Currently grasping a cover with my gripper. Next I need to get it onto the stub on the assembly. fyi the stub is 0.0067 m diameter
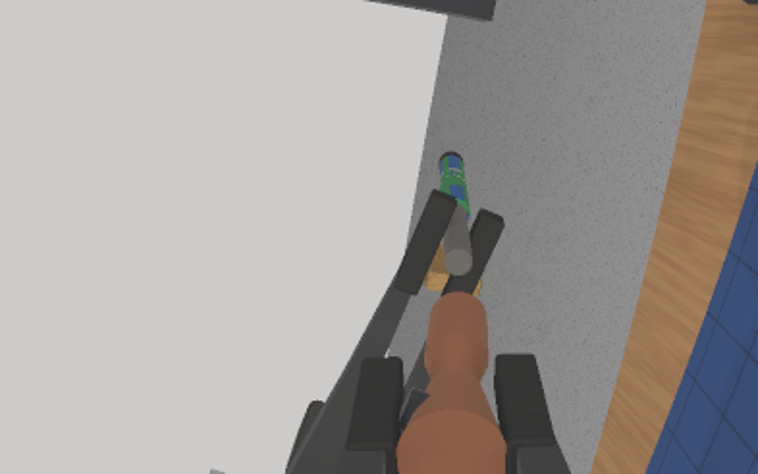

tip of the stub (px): x=458, y=263
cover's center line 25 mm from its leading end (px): x=455, y=372
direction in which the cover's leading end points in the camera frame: [0.02, -0.44, 0.90]
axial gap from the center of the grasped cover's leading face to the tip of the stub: 29 mm
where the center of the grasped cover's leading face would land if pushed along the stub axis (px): x=455, y=271
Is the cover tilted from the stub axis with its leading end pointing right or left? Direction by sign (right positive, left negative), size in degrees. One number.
2.3
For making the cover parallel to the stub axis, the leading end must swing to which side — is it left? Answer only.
yes
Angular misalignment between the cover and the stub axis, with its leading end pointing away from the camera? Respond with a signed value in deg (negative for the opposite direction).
0.3
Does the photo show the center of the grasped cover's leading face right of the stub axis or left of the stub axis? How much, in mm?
1 mm left
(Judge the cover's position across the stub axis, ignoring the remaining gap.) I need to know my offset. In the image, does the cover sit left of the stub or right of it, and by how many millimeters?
Left of it, 1 mm
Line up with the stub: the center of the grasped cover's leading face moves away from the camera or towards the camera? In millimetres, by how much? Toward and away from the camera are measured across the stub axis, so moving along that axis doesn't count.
2 mm towards
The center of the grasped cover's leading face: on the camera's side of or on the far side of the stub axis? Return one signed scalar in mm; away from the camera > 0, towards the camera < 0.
2
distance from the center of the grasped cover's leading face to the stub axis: 2 mm
